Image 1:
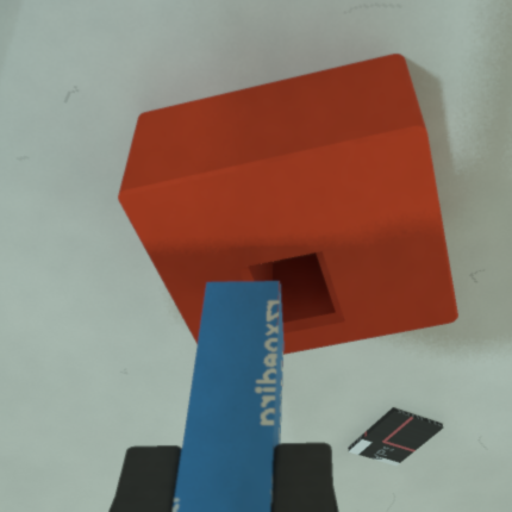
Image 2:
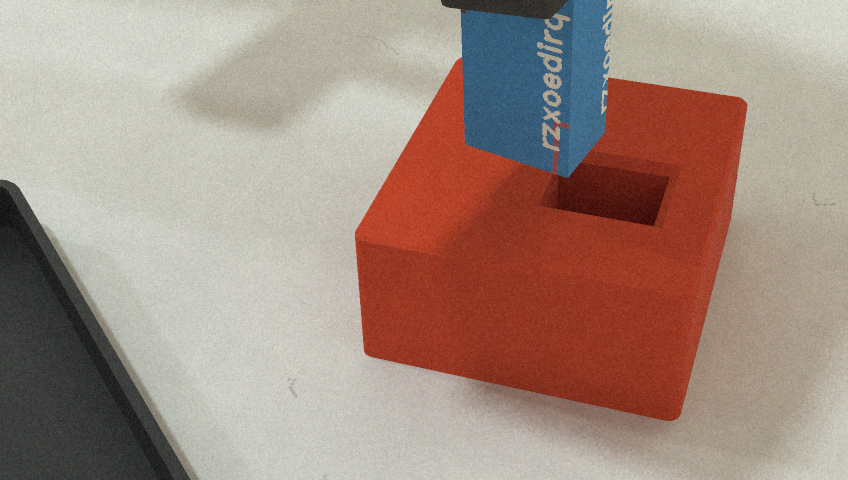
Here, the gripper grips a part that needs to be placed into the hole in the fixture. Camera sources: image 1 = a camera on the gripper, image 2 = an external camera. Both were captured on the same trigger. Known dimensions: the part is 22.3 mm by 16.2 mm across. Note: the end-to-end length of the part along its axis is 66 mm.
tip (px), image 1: [247, 312]
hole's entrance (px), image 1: [293, 296]
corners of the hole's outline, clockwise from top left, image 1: [247, 272], [316, 258], [336, 318], [272, 330]
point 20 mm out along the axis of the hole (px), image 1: [295, 360]
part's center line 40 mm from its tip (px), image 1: [232, 478]
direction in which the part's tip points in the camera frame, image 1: [0.00, -0.63, 0.78]
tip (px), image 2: [535, 140]
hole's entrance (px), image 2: [605, 184]
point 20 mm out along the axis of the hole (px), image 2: [611, 101]
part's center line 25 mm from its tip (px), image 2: [536, 31]
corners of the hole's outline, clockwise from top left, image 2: [559, 151], [670, 169], [654, 220], [538, 199]
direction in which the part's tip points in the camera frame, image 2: [0.04, 0.75, 0.66]
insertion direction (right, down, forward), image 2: [0.03, 0.77, 0.63]
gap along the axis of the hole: 14 mm
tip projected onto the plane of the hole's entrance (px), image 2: [533, 197]
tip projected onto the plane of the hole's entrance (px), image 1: [248, 268]

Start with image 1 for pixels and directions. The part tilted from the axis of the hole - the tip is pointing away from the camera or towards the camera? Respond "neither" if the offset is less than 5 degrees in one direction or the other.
neither

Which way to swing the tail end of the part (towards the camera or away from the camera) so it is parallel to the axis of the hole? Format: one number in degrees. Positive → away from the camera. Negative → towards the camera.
-1

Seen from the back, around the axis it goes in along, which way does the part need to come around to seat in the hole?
Counterclockwise

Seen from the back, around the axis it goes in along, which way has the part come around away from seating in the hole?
Clockwise

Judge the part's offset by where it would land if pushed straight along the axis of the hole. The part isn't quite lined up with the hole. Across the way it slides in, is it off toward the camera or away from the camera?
toward

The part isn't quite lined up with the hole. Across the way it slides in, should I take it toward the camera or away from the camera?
away

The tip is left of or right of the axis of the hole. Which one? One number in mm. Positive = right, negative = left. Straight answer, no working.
-11

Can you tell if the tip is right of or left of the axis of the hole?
left

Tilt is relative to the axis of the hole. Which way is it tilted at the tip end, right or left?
right

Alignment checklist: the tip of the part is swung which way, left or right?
right
